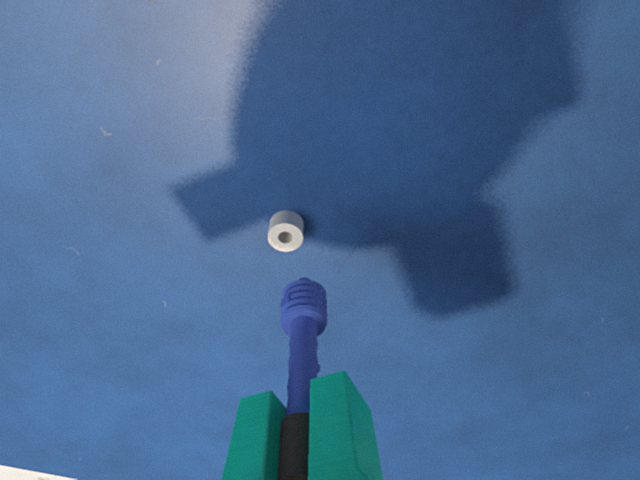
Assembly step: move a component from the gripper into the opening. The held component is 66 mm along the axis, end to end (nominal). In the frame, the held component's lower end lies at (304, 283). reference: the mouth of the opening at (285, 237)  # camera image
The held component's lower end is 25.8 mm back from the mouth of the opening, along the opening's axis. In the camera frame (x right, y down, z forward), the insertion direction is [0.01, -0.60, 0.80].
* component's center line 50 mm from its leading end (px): (302, 421)
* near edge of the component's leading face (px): (304, 277)
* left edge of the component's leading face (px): (296, 282)
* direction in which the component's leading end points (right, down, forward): [-0.01, -0.60, 0.80]
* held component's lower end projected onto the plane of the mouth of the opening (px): (306, 235)
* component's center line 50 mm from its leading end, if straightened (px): (298, 421)

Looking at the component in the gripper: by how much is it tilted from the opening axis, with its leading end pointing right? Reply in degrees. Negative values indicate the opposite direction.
-1.2

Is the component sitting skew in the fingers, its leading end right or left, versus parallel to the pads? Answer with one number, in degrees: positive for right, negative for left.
-1.0

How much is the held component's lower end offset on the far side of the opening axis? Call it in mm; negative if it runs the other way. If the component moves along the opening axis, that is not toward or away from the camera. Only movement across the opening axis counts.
-1.7

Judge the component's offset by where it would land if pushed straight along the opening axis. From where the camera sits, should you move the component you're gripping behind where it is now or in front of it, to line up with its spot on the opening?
Behind
